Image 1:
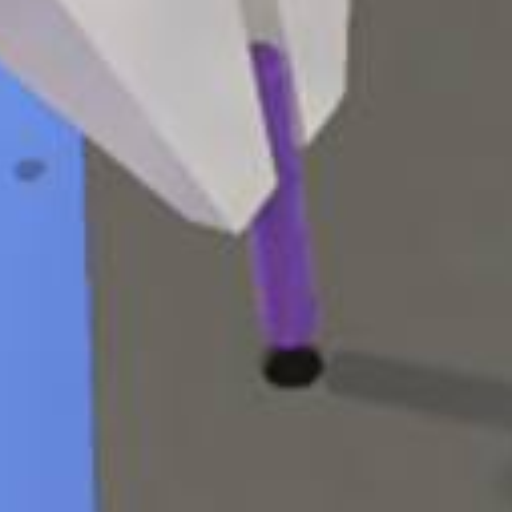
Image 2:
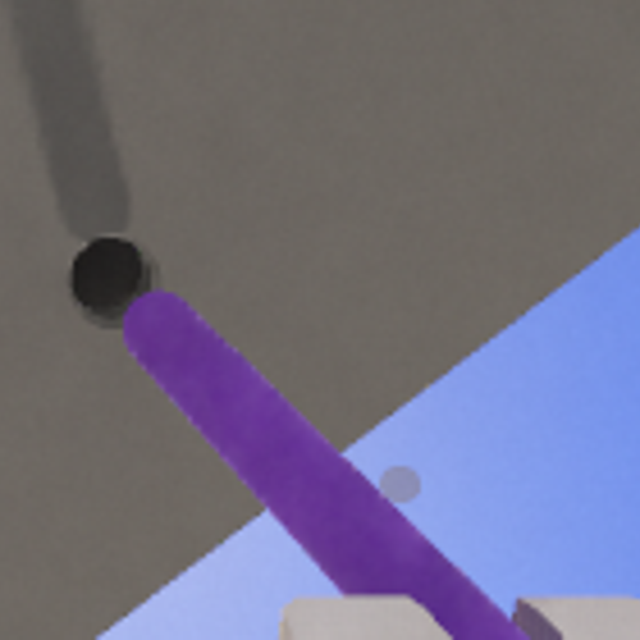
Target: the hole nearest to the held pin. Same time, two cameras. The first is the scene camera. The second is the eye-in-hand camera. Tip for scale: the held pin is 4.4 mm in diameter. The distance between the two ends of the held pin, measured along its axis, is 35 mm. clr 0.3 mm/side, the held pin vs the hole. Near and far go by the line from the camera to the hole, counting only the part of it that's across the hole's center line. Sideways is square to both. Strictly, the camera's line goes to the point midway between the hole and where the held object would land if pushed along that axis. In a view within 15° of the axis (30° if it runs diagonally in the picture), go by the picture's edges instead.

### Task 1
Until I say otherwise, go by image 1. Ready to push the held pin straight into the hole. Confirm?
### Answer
Yes. It's lined up and straight, so push it straight in.
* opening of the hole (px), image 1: [293, 361]
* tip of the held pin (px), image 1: [290, 326]
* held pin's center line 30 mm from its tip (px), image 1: [259, 98]
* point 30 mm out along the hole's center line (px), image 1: [262, 138]
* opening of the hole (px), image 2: [114, 281]
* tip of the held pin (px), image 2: [157, 326]
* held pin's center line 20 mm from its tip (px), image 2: [416, 599]
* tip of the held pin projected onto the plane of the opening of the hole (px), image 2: [113, 280]
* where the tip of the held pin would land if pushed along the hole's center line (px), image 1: [295, 361]
